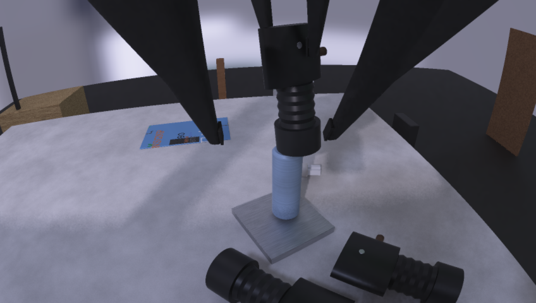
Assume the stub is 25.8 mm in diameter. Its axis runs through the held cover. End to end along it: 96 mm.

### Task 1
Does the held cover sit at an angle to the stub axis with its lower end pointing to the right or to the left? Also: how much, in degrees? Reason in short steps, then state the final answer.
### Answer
Lower end at (298, 145)
50 mm back along its center line: (294, 86)
If it were straight, that would be at (301, 86)
The difference has a component of 6.4 px to the left
At about 1.36 px/mm, that's 6.4 / 1.36 = 4.7 mm
Its upper end leans asin(4.7 / 50) = 5° that way, so its lower end points to the right
So: Right, 5°
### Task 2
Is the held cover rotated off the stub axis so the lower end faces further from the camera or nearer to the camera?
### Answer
Nearer
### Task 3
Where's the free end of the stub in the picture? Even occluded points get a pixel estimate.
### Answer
(287, 149)
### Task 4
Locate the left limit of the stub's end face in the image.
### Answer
(274, 148)
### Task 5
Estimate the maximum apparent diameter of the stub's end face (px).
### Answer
26 px
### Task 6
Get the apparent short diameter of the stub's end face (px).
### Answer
13 px
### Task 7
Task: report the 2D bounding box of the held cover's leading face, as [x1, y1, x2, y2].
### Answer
[276, 136, 321, 157]
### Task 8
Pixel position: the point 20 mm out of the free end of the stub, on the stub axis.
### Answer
(288, 126)
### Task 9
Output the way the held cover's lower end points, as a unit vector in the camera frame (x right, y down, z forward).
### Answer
[0.10, 0.88, 0.47]
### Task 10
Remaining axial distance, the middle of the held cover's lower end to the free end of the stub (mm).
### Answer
3.5 mm
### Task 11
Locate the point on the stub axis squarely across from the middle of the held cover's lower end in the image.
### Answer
(287, 145)
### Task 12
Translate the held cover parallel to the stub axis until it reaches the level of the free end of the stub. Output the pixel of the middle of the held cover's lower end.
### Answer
(298, 149)
